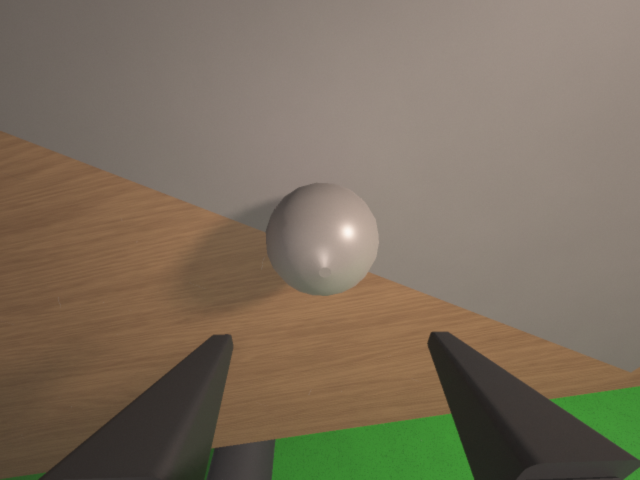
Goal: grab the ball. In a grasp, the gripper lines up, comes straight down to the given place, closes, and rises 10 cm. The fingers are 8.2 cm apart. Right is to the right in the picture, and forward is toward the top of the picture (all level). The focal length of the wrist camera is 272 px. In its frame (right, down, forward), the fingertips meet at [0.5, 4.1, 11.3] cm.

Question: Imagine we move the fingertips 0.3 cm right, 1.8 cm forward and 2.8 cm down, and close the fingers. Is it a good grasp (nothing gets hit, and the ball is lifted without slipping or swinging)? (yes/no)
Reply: no

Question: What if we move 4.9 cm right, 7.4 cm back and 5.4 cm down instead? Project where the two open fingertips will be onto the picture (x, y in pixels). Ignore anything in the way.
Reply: [335, 349] and [447, 347]

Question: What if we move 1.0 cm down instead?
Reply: [237, 323] and [420, 321]

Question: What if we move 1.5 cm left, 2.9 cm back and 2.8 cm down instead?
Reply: [225, 336] and [372, 334]

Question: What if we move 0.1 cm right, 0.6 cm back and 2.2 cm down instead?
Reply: [246, 312] and [411, 310]

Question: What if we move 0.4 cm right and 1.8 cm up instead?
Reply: [232, 382] and [459, 377]

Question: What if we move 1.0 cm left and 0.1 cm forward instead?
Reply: [207, 338] and [406, 336]

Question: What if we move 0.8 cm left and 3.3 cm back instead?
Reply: [226, 389] and [399, 385]
